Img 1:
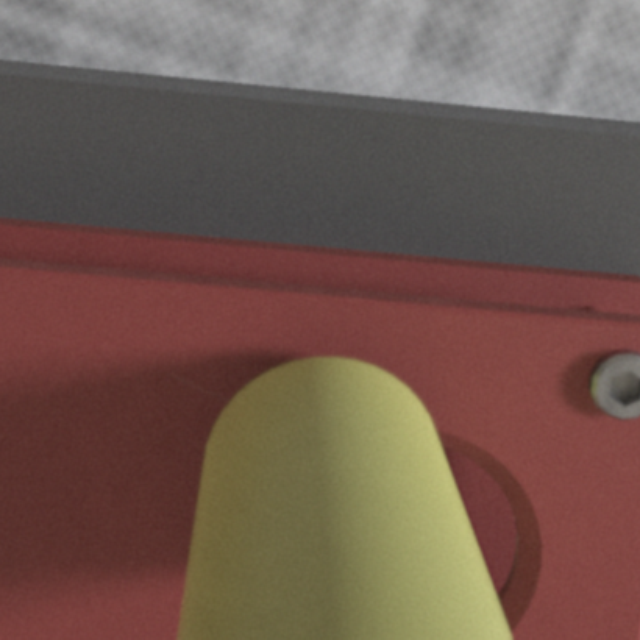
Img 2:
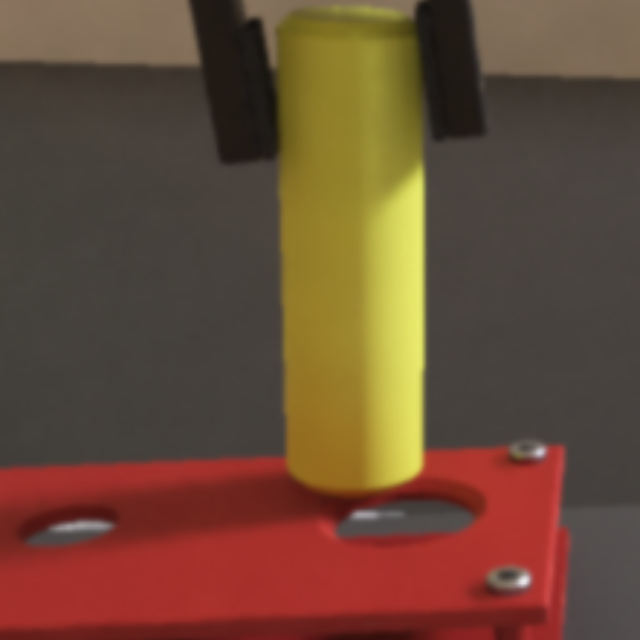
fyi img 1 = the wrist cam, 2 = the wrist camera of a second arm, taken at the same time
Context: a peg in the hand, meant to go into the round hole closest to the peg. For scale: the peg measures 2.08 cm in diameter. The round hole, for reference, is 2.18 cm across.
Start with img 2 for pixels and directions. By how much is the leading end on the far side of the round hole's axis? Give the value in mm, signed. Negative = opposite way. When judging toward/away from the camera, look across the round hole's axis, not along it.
11.3
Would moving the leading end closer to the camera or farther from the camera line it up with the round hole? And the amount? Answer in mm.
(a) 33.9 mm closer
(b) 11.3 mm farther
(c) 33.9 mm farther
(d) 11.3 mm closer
d
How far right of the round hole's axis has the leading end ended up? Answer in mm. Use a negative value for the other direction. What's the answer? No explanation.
-6.7
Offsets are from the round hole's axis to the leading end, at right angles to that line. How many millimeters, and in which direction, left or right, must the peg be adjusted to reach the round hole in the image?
6.7 mm, right
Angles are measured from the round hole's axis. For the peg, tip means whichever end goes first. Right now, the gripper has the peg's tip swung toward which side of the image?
Left
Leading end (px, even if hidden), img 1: (322, 460)
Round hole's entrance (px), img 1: (405, 557)
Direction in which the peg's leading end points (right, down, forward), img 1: [-0.12, -0.17, 0.98]
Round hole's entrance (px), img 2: (403, 510)
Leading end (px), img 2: (355, 475)
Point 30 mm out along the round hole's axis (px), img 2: (383, 324)
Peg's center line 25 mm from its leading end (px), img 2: (353, 324)
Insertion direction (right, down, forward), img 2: [0.03, 0.93, 0.37]
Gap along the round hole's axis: 2.0 mm
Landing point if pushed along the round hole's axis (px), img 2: (356, 487)
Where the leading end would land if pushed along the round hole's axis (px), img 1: (323, 450)
